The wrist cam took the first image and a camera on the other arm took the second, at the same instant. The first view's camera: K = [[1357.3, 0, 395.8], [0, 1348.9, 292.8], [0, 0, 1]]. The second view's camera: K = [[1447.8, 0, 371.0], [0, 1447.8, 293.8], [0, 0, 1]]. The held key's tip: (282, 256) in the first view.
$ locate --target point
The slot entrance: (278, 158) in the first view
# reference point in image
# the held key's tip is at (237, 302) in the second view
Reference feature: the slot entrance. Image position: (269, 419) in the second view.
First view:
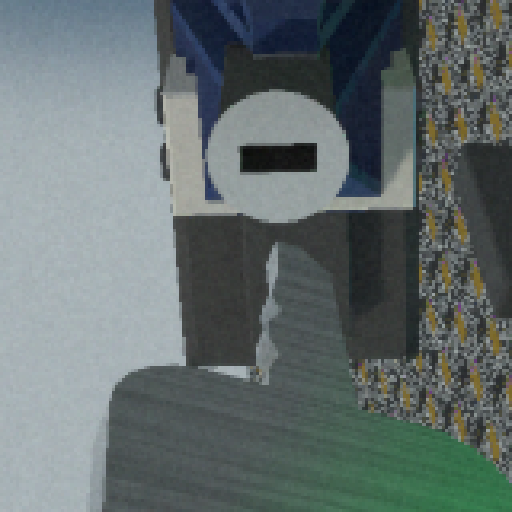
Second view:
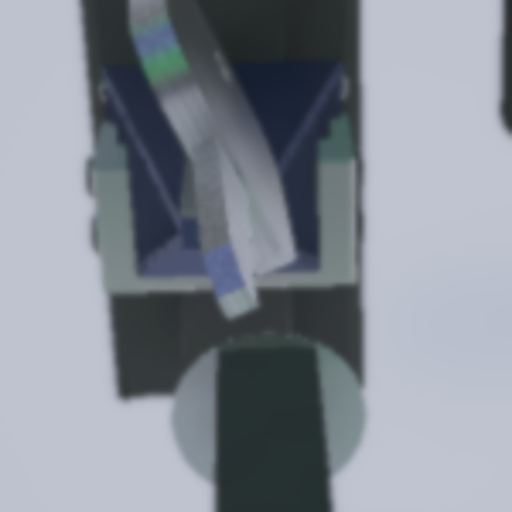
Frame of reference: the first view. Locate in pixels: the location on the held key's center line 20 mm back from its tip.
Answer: (305, 403)
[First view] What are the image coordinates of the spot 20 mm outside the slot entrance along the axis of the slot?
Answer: (278, 257)
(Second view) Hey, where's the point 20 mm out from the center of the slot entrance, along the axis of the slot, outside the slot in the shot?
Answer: (263, 278)
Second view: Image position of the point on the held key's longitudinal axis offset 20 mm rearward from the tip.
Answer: (221, 180)
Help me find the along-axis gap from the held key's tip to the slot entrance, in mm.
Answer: 15.8
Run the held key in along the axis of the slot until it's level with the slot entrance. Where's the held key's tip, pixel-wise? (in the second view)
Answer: (238, 417)
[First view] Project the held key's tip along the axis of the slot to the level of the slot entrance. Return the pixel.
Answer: (282, 178)
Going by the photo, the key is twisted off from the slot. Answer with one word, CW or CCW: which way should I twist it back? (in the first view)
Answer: CCW
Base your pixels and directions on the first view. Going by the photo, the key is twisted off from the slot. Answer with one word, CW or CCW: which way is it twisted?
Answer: CW
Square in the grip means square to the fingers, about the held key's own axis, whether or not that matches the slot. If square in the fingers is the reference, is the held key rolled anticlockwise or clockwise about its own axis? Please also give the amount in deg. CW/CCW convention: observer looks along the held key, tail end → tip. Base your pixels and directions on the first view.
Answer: 23 degrees clockwise
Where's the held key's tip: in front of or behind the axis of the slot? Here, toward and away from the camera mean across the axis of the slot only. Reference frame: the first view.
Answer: behind
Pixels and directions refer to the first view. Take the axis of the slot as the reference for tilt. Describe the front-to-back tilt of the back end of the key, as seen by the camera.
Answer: Leaning away from the camera
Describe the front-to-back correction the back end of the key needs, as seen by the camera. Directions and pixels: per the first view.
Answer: Leaning toward the camera
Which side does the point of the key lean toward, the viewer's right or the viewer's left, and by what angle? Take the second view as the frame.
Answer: The viewer's right, 4°
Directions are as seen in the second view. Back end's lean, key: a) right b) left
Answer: b
